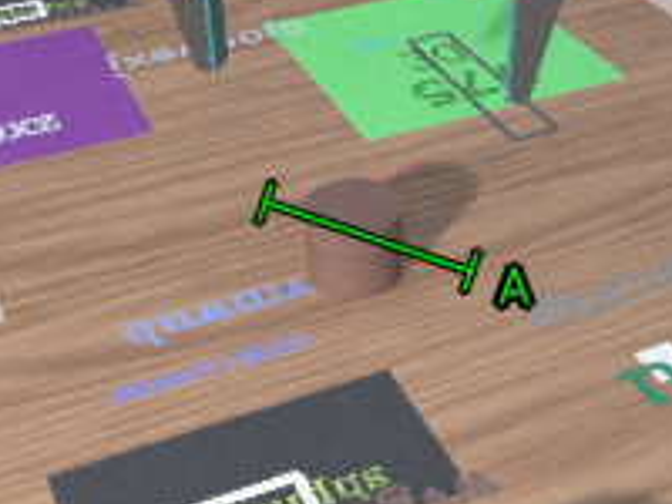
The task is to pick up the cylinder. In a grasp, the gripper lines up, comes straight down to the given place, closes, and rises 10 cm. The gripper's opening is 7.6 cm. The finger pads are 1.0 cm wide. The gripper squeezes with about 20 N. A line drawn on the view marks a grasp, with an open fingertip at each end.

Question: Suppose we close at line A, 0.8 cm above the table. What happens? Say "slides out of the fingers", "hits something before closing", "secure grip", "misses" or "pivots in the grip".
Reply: secure grip
